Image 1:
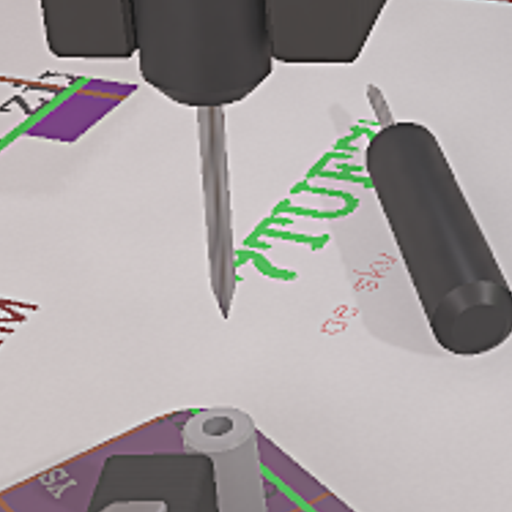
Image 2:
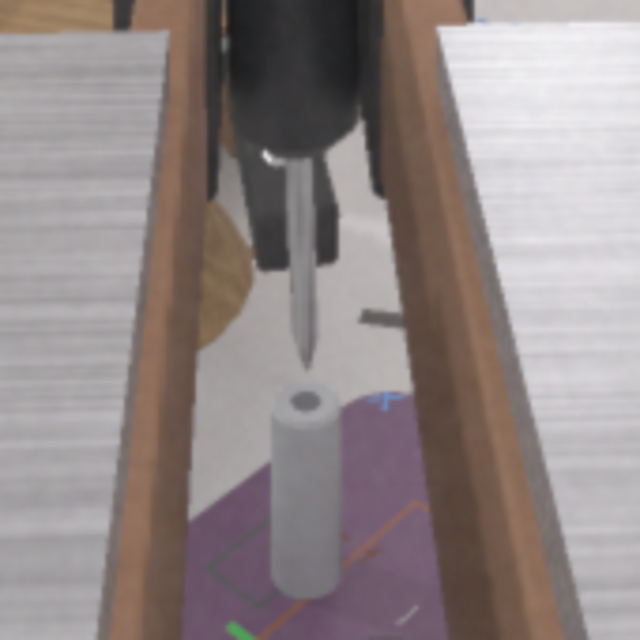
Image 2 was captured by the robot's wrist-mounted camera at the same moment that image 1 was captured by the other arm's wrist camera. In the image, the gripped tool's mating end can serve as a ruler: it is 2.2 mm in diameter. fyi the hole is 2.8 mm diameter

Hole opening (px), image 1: (217, 426)
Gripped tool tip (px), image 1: (225, 317)
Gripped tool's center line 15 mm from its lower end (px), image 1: (214, 166)
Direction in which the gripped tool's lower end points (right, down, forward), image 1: [-0.01, 0.86, 0.51]
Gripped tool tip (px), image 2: (307, 370)
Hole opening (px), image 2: (305, 401)
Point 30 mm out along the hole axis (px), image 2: (304, 81)
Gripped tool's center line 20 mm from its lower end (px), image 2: (298, 157)
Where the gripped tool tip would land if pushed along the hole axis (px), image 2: (307, 451)
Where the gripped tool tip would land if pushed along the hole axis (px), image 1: (235, 381)

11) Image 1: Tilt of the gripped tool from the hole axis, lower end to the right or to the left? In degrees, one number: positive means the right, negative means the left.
-4

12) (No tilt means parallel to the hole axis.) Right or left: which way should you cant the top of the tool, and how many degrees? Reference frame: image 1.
Left, 4 degrees

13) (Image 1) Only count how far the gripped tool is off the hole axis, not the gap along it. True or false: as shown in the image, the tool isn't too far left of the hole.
True

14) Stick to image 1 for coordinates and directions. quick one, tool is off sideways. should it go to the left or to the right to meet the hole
to the left

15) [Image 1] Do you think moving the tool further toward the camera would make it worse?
No

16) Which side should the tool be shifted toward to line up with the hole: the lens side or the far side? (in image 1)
the lens side

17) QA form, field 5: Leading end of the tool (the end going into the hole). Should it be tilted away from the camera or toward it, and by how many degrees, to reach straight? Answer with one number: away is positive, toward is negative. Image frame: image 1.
4°
